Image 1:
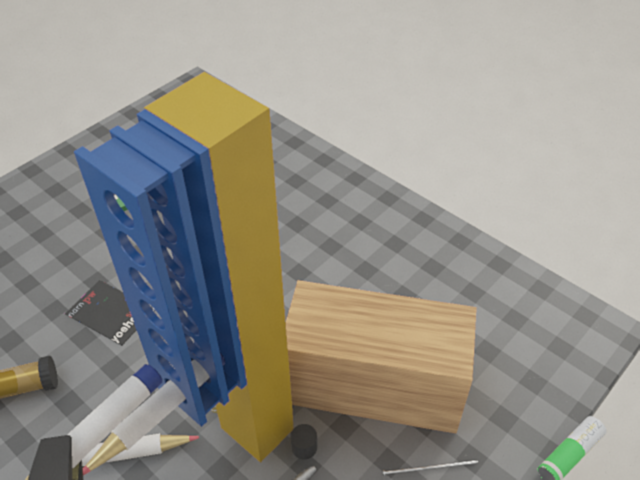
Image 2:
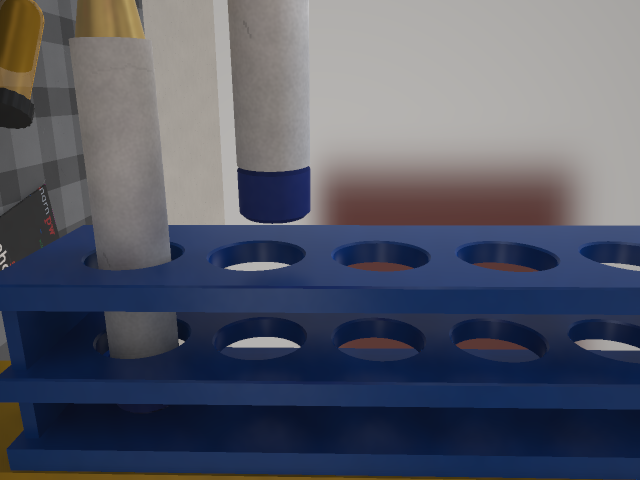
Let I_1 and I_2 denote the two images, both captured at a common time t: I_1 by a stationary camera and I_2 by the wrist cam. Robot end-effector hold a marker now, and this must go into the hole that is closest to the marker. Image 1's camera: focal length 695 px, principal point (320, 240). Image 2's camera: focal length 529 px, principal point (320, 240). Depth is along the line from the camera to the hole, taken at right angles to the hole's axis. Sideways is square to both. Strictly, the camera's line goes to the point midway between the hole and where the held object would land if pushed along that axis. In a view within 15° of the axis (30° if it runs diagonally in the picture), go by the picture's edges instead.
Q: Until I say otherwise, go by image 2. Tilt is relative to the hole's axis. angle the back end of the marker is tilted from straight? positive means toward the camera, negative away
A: +4°
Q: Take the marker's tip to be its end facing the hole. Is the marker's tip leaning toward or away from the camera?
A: It's leaning away from the camera.
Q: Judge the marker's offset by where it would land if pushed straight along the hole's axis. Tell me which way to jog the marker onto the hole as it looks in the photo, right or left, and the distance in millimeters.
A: Left, 4.3 millimeters
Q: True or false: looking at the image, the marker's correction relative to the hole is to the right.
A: False
